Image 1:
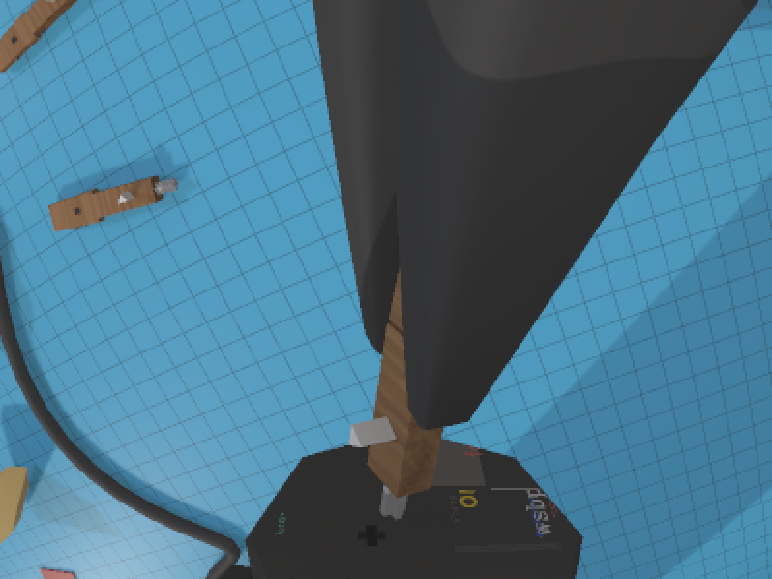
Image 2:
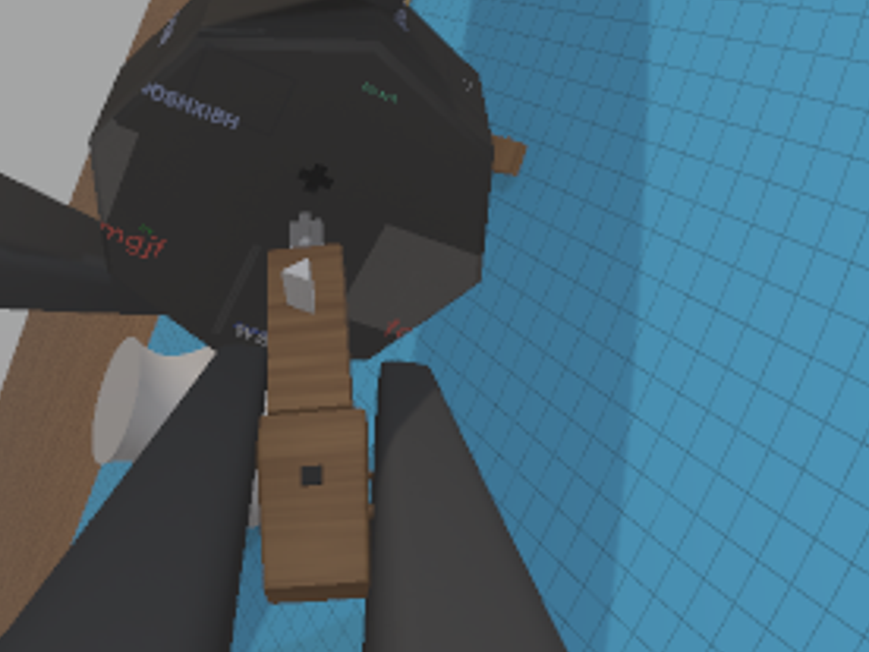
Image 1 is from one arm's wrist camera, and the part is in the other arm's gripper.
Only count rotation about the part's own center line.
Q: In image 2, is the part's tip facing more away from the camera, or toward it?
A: Away
